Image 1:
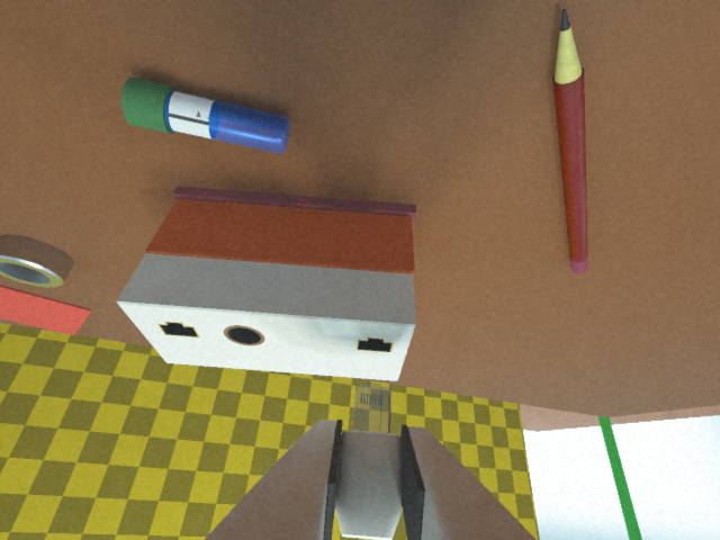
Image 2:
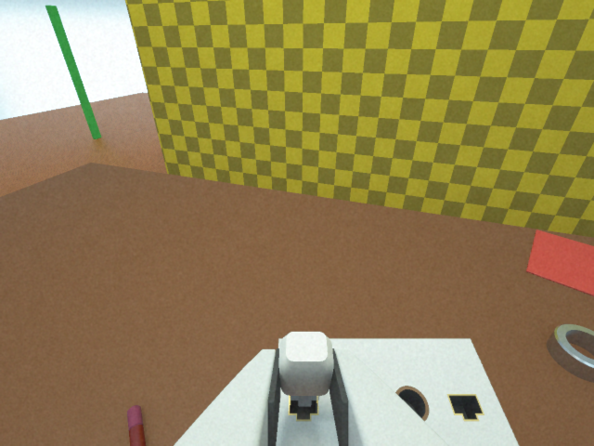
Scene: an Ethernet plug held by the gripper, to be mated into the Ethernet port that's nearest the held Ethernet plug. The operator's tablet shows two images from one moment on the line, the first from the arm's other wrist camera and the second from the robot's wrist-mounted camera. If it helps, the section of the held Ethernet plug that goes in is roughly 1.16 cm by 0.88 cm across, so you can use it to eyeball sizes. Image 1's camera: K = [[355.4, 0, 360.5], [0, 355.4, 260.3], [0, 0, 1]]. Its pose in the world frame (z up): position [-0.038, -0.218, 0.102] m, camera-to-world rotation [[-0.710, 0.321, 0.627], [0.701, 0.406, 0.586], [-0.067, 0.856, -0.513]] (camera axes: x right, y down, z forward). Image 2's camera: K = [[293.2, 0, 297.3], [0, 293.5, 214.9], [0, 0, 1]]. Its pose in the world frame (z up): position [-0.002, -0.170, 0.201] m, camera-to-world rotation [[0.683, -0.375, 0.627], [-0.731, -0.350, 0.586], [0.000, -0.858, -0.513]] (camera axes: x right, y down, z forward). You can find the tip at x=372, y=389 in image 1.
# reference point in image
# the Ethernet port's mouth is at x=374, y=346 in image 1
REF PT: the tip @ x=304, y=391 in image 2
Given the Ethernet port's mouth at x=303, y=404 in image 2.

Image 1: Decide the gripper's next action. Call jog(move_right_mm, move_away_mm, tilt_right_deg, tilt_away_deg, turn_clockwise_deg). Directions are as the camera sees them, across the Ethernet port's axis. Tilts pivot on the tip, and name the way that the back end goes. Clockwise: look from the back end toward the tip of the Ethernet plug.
jog(0.1, 0.1, 0, 0, 0)
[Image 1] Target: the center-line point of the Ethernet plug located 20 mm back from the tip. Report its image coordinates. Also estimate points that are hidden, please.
x=369, y=455
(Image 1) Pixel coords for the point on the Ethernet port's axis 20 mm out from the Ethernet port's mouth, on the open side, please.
x=372, y=401
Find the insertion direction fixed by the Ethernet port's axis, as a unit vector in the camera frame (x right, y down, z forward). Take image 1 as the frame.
[0.06, -0.75, 0.66]
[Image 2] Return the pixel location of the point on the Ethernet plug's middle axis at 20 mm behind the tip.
x=305, y=371
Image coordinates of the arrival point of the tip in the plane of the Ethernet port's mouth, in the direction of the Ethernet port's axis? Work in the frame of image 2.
x=303, y=404
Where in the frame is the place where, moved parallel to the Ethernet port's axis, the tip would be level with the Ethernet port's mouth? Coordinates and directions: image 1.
x=374, y=346
